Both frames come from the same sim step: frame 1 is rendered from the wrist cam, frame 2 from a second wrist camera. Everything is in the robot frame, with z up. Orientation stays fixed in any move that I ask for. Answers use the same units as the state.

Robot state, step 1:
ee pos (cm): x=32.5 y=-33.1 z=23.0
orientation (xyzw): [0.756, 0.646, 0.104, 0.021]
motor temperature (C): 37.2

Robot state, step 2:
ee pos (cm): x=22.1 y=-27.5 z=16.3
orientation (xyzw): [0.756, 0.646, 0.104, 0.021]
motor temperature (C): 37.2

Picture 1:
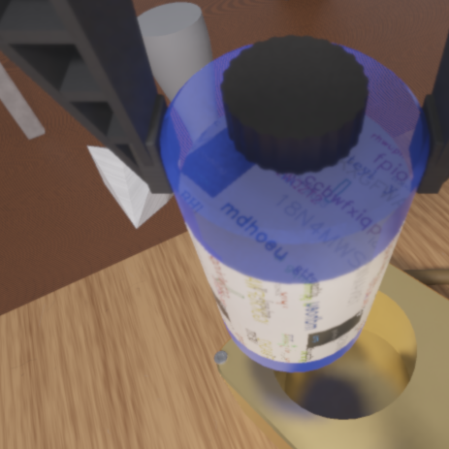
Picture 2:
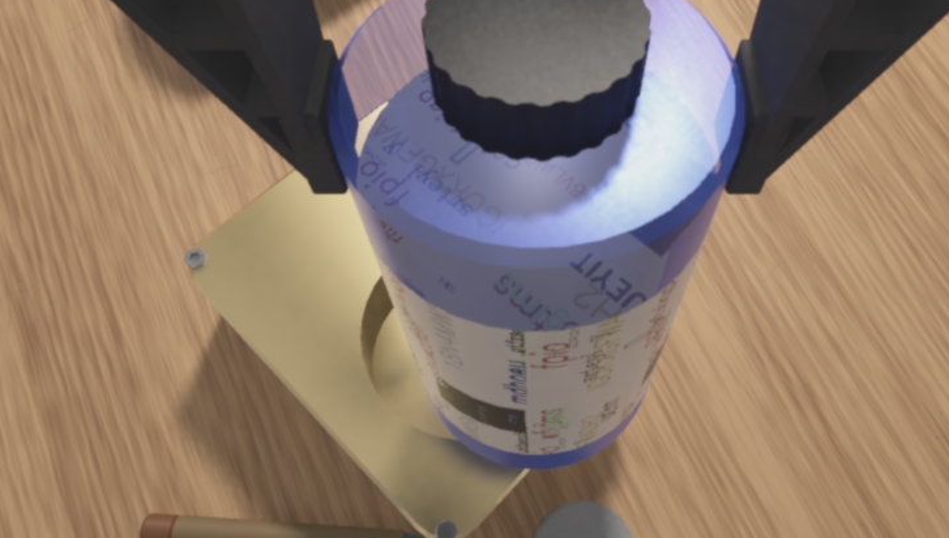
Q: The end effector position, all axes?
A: x=22.1 y=-27.5 z=16.3

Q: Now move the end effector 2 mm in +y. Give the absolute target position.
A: x=22.1 y=-27.3 z=16.3

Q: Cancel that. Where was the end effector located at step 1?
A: x=32.5 y=-33.1 z=23.0
